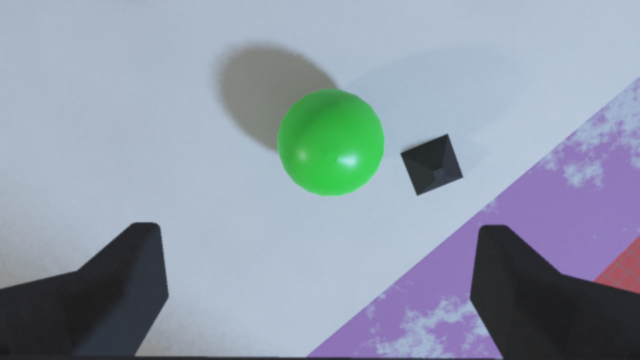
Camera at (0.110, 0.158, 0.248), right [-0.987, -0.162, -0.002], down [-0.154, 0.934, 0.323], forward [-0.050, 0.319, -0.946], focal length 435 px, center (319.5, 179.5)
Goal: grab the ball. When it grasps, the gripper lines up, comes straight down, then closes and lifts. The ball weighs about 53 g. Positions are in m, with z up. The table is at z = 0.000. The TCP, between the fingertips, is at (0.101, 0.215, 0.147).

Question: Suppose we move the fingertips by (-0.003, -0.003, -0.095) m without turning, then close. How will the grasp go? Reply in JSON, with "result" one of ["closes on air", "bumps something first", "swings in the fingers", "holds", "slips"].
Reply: {"result": "slips"}
